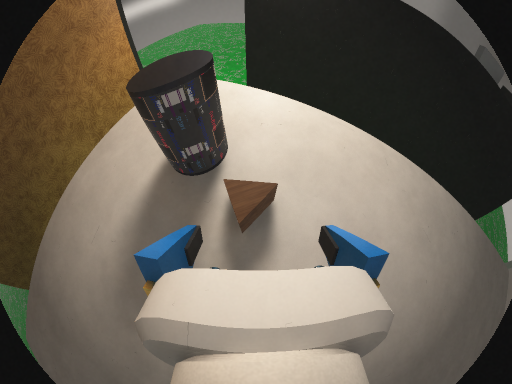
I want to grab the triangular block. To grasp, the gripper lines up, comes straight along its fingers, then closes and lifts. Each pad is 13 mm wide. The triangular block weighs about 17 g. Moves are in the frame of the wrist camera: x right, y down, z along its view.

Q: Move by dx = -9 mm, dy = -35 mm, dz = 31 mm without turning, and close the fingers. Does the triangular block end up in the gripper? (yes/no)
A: yes

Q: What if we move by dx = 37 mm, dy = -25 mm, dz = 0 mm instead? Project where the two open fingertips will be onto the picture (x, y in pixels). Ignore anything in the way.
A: [256, 196] and [364, 196]

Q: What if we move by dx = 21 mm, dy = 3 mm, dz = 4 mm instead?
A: [232, 238] and [342, 235]

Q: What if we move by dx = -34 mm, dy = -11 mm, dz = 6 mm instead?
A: [162, 214] and [269, 217]

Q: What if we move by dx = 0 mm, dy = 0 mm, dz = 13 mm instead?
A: [206, 229] and [313, 229]

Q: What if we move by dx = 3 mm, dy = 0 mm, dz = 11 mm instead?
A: [209, 230] and [317, 230]
